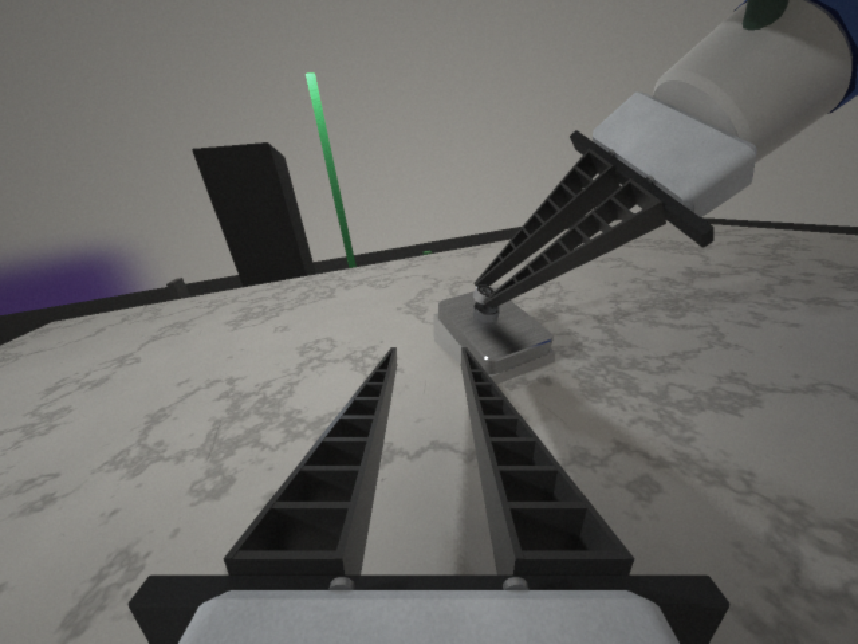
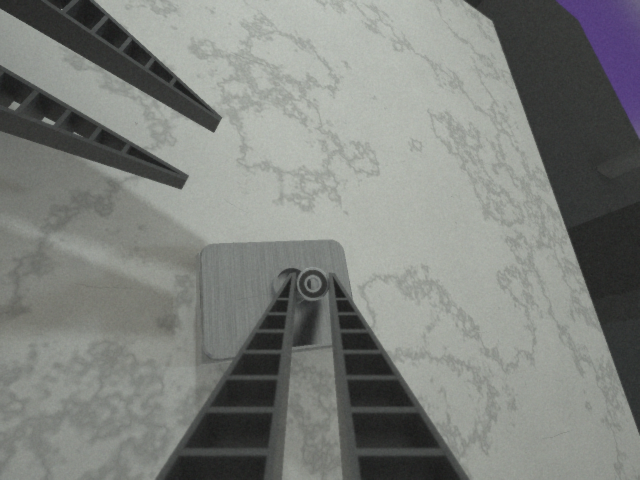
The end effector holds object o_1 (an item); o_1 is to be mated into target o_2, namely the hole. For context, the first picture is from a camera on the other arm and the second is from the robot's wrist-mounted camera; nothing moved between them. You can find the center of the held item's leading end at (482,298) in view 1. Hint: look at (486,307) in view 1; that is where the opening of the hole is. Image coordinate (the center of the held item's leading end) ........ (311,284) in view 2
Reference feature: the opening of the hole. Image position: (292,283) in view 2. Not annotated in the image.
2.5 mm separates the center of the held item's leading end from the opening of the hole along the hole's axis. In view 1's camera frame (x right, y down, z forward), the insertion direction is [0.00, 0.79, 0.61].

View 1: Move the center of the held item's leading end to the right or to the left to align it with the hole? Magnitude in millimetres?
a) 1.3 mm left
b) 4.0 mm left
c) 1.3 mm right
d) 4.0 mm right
d

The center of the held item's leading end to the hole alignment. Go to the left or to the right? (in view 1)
right

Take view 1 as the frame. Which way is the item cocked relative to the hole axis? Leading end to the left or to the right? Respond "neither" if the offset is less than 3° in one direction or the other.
left

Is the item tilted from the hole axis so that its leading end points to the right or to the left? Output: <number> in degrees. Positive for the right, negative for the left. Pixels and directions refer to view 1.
-15

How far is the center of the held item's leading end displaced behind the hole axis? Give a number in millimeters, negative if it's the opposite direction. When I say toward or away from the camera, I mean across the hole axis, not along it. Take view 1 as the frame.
8.4

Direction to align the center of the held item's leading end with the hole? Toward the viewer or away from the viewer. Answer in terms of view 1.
toward
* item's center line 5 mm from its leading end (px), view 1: (485,293)
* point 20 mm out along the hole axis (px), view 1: (489,284)
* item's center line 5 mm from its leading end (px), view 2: (312,284)
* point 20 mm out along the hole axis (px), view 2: (301,271)
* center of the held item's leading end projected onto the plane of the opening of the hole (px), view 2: (310,285)
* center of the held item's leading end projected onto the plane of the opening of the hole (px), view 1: (482,300)
